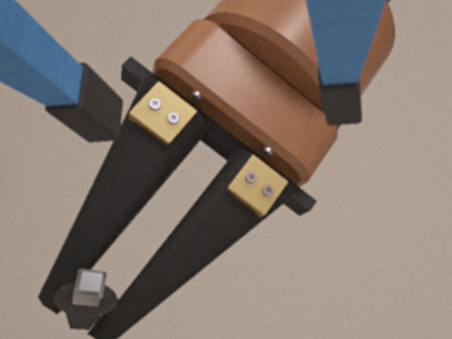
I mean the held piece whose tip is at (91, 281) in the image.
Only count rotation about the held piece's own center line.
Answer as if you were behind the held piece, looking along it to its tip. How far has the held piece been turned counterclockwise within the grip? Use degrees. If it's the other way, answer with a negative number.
-28
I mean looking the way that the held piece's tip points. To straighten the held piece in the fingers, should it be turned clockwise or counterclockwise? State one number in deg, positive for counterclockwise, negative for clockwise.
28
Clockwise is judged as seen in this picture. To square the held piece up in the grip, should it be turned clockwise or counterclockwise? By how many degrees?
clockwise, 28°
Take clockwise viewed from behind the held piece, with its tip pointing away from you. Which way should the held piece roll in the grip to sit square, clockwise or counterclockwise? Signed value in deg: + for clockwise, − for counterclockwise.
-28
